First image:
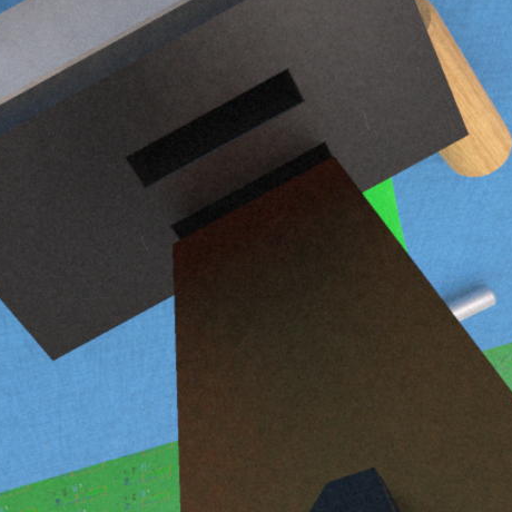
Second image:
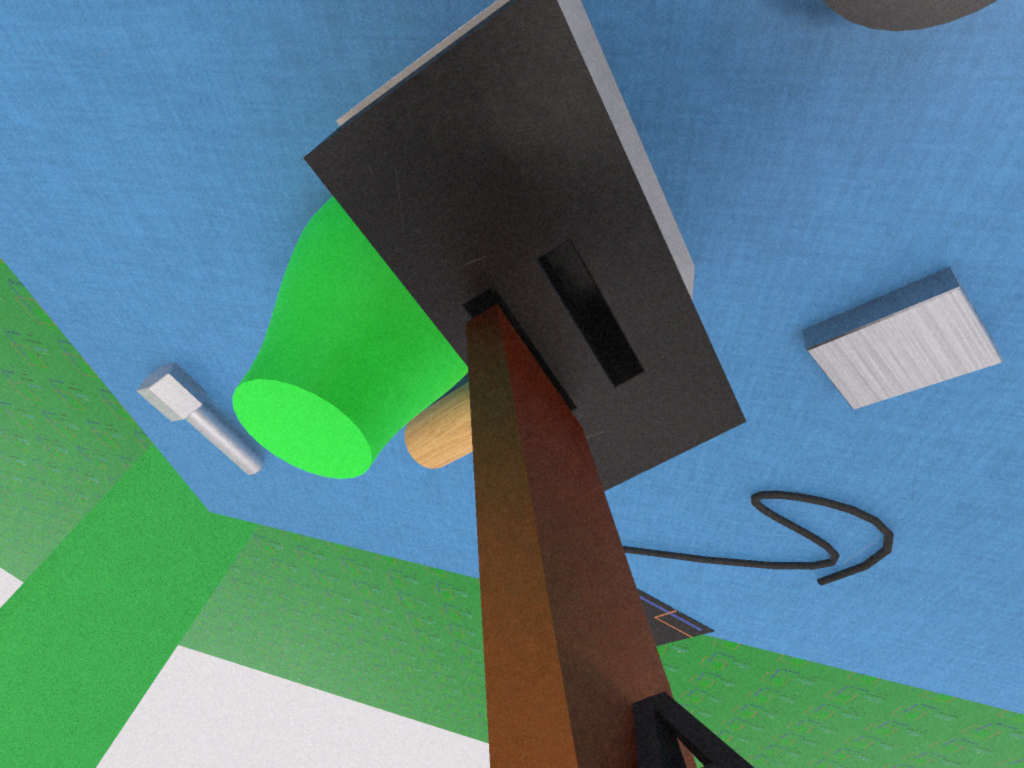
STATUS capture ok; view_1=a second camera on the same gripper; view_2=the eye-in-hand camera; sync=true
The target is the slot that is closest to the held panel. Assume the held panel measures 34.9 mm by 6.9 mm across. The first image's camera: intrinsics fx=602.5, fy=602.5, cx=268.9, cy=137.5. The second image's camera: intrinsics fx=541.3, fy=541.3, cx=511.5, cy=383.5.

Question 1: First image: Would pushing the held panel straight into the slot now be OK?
Yes. It's lined up and straight, so push it straight in.

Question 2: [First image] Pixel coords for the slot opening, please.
(256, 198)

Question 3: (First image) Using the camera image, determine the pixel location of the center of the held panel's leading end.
(261, 213)

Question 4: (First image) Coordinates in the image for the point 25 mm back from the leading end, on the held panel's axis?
(286, 285)

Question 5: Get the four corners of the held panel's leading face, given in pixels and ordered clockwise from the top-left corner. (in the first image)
(172, 243), (334, 155), (348, 184), (190, 270)

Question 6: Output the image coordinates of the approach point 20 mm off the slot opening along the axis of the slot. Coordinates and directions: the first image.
(272, 247)

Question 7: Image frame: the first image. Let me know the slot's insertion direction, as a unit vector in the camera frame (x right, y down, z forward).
[-0.16, -0.32, 0.93]

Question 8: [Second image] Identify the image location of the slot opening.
(523, 360)

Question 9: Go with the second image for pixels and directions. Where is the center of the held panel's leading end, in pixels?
(528, 378)

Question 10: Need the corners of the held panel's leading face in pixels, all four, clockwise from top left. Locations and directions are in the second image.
(465, 322), (496, 303), (582, 427), (554, 442)

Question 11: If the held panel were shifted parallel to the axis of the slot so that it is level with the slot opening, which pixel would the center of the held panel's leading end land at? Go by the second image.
(524, 360)

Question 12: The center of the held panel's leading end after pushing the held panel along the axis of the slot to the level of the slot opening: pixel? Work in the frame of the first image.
(255, 198)
